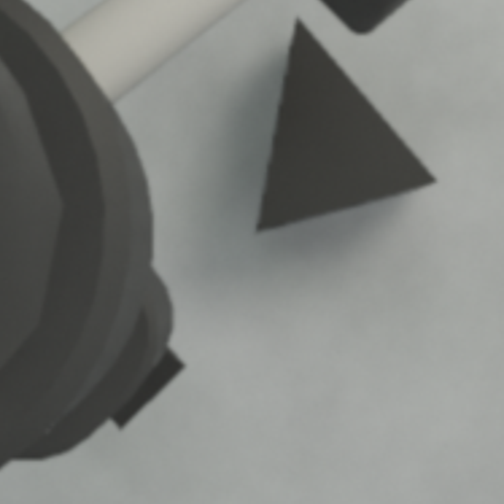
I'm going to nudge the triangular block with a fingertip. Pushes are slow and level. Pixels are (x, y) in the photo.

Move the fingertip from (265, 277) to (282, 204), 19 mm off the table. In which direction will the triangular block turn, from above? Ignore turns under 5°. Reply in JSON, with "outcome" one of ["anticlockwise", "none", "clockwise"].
{"outcome": "clockwise"}
